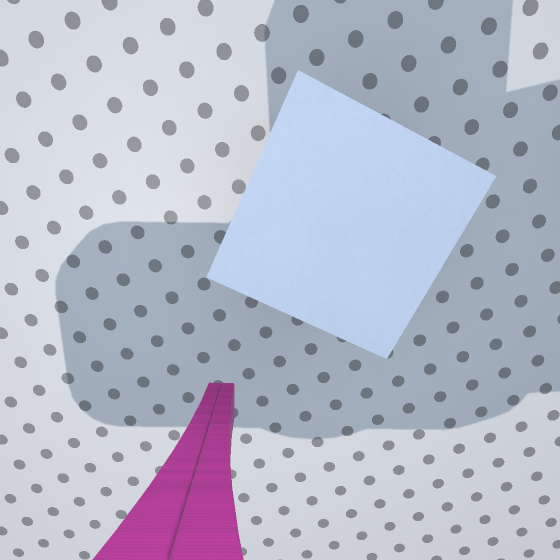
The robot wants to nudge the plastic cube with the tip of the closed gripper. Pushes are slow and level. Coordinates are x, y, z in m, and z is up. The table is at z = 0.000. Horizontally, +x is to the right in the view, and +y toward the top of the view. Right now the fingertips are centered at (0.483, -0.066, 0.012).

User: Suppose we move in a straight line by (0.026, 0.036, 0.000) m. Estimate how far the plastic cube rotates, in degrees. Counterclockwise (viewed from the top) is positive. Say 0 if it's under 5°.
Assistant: 18
